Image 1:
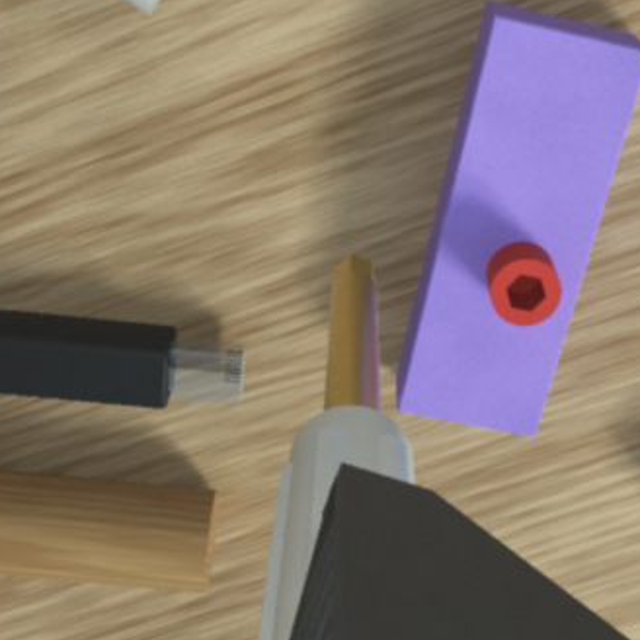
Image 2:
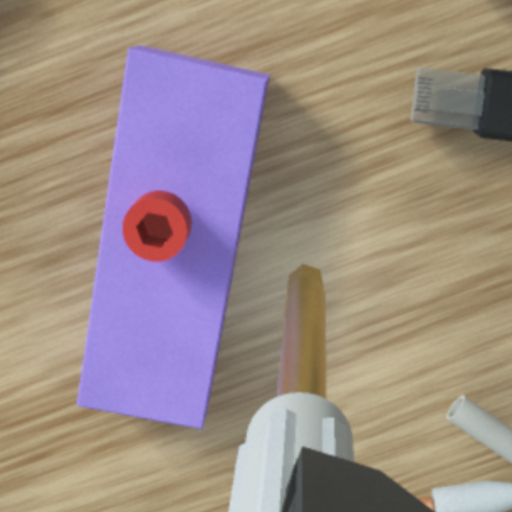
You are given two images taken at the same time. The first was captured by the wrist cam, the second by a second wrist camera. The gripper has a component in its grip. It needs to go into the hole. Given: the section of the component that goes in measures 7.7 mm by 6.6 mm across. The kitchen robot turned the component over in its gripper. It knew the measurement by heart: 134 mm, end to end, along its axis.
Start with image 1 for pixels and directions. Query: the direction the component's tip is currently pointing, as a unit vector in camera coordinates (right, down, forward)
[-0.04, -0.38, 0.92]
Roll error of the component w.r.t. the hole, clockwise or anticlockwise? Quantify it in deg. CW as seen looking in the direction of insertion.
7° clockwise
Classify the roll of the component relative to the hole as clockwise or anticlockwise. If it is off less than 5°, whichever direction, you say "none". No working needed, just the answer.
clockwise
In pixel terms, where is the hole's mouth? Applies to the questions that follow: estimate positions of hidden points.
[526, 293]
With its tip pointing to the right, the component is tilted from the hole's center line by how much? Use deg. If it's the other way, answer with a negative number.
-1
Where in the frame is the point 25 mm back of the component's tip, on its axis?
[354, 320]
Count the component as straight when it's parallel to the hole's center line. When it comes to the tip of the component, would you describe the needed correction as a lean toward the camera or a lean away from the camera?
Toward
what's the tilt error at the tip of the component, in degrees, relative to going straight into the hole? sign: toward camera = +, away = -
-3°
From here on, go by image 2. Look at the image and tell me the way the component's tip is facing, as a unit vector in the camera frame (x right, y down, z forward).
[-0.04, -0.38, 0.92]
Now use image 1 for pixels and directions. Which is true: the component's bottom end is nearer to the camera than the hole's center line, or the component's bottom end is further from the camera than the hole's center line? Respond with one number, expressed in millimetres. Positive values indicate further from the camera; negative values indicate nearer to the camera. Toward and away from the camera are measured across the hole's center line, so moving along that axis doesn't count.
-12.7
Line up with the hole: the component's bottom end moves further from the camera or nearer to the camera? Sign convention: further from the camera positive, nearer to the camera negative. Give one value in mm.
+12.7
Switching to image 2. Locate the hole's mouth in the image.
[154, 230]
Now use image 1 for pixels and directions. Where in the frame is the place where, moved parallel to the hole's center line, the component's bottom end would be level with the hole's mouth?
[355, 251]
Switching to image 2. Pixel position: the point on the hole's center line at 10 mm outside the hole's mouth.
[147, 240]
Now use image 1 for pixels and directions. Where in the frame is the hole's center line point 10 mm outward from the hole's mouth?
[531, 313]
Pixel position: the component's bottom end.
[354, 274]
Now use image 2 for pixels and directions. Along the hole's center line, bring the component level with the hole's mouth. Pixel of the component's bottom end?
[306, 267]
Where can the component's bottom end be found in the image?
[306, 280]
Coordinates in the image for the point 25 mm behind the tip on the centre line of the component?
[304, 320]
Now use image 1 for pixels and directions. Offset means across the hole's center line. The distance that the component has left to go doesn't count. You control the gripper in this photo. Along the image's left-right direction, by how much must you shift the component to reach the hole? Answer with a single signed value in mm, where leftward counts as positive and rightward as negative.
-30.5 mm
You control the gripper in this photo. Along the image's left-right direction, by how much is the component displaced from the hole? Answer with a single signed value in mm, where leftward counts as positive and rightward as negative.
+30.5 mm
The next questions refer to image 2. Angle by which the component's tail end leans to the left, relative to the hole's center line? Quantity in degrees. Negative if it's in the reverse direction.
+1
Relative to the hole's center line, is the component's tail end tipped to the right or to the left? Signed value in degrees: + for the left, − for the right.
+1
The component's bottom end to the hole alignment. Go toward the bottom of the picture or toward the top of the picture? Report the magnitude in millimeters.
8.4 mm up
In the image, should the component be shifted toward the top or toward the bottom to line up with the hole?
Toward the top
